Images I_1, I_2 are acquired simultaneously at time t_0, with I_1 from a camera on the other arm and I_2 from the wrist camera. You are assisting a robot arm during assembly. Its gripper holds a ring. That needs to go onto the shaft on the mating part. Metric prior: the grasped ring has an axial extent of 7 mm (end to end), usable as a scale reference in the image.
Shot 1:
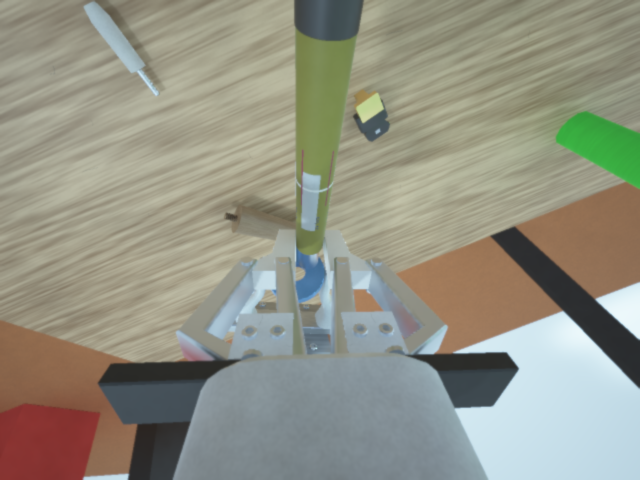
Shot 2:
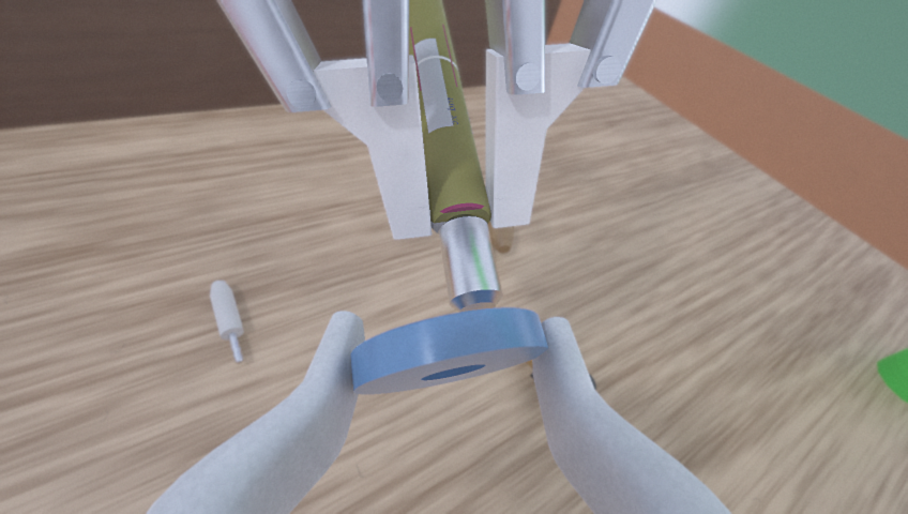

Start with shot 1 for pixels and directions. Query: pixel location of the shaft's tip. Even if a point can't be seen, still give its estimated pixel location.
(308, 262)
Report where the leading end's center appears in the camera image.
(295, 271)
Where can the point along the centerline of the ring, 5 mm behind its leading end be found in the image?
(296, 274)
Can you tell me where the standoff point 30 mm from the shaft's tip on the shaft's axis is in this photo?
(306, 281)
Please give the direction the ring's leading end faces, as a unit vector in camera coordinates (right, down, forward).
[0.02, -0.49, -0.87]
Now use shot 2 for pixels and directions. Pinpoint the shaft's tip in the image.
(477, 308)
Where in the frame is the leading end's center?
(446, 338)
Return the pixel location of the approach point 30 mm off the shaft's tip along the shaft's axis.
(507, 469)
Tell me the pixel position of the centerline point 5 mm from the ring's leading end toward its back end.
(451, 364)
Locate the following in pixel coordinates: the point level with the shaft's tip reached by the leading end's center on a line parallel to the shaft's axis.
(442, 308)
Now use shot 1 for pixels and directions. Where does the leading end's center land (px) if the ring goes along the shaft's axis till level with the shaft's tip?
(295, 267)
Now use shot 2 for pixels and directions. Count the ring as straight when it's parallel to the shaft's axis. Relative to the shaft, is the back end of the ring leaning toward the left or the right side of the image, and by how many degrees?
Toward the right side, 3 degrees
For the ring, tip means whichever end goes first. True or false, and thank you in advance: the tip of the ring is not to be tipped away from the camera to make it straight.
False
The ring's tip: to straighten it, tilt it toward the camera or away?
Away, by 3°.
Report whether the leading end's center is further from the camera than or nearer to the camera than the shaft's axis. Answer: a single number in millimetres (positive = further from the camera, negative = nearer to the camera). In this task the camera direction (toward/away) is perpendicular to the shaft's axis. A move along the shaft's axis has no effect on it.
-4
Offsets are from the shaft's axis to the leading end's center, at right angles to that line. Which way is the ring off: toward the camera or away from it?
Toward the camera, 4 mm.
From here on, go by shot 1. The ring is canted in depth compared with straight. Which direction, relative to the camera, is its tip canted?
Toward the camera
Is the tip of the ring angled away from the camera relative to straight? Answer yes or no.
no
